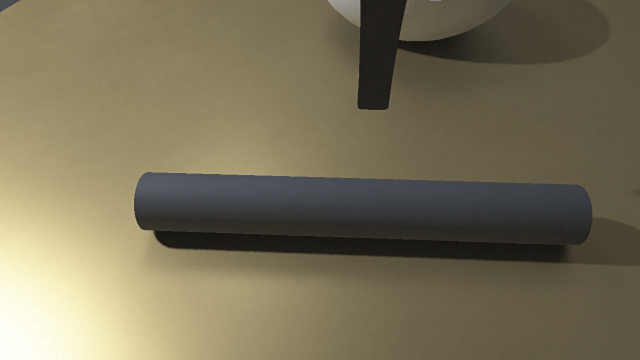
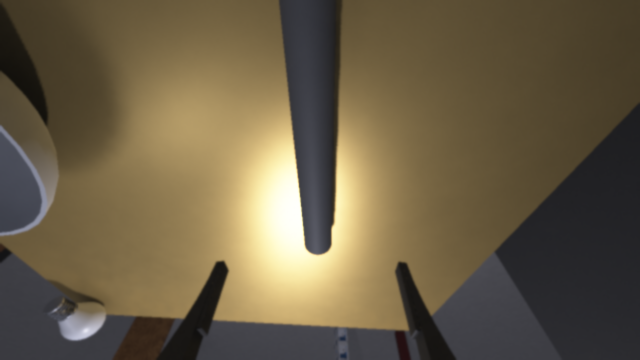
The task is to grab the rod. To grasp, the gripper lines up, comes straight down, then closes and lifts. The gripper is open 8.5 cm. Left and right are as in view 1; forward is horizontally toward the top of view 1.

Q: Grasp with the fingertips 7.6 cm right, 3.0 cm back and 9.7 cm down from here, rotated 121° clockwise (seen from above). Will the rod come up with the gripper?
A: No
